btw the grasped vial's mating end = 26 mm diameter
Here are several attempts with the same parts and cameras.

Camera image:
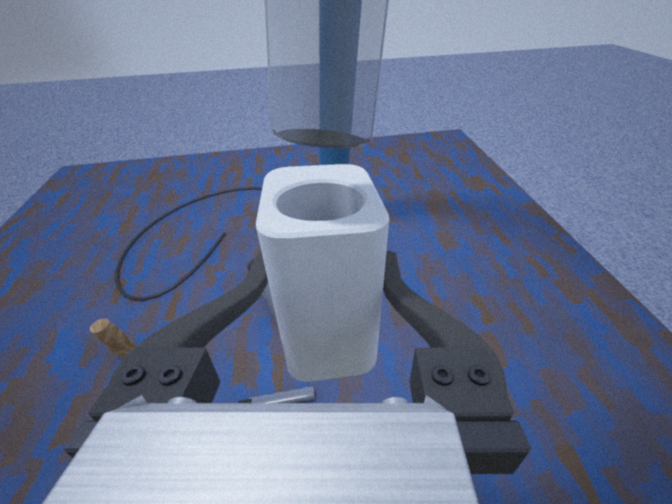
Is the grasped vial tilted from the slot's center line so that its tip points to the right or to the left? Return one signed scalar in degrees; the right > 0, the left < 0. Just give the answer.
-5.6

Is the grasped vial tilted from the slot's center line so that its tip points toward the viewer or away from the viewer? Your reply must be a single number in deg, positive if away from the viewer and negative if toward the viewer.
-4.6

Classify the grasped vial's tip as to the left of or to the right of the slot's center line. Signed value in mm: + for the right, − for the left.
2

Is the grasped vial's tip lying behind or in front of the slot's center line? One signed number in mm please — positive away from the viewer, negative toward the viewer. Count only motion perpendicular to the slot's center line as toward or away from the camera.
-2

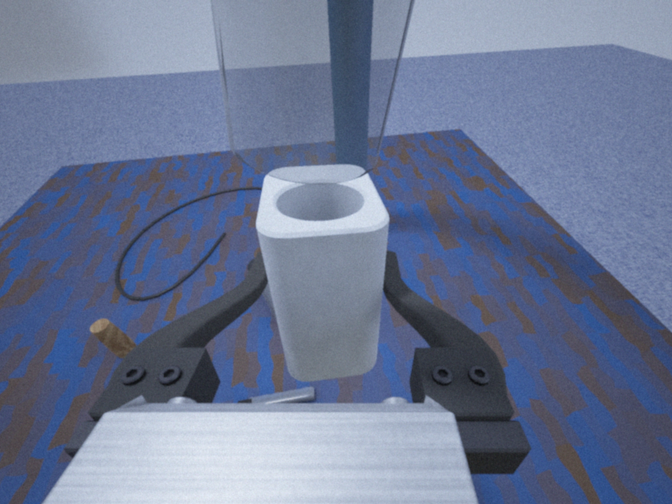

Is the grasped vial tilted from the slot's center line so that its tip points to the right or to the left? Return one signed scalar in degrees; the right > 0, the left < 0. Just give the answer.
-8.0

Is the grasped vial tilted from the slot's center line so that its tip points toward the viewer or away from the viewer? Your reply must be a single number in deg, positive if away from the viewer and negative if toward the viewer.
8.0

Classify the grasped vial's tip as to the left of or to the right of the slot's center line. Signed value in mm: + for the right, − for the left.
-2

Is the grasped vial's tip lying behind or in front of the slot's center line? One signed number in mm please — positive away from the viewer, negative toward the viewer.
-29

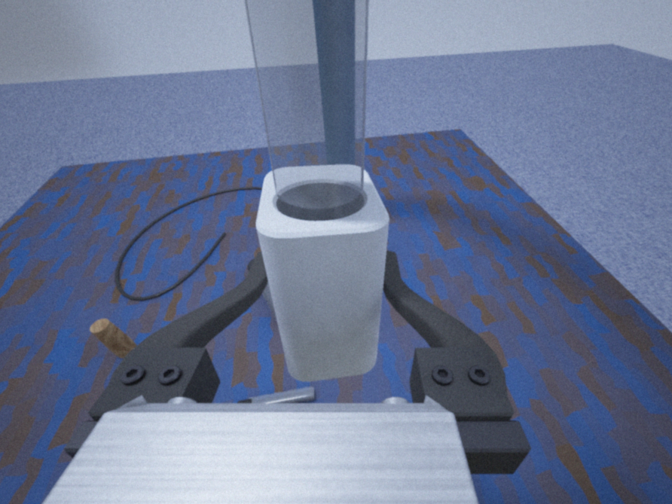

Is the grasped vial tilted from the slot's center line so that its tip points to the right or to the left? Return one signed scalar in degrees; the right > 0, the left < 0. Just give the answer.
0.0

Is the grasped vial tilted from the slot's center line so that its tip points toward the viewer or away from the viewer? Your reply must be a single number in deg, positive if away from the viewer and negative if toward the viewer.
0.0

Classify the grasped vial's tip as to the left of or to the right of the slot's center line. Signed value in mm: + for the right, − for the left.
0

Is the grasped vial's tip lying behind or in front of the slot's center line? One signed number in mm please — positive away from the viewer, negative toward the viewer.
0

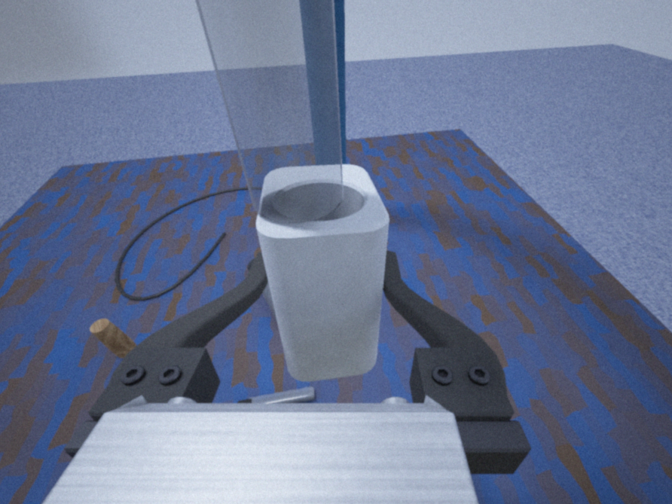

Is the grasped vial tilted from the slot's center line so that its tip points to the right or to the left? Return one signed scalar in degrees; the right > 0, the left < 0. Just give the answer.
2.3

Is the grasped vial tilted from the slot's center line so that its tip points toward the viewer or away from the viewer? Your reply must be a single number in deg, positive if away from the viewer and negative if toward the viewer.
3.8

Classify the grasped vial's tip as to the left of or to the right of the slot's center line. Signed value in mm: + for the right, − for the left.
-6

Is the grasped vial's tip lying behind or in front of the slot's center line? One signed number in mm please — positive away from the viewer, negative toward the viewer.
-3

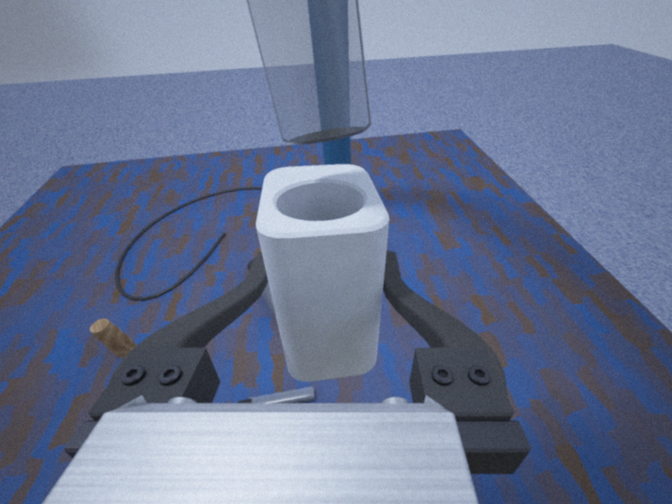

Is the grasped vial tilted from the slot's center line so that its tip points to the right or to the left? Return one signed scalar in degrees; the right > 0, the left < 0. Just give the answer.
8.2

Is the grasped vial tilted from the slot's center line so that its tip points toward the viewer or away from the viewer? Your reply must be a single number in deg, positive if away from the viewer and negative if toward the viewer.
-7.4

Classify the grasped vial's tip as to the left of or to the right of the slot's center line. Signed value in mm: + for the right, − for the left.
3

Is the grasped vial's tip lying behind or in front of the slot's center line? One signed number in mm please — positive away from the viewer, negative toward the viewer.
7
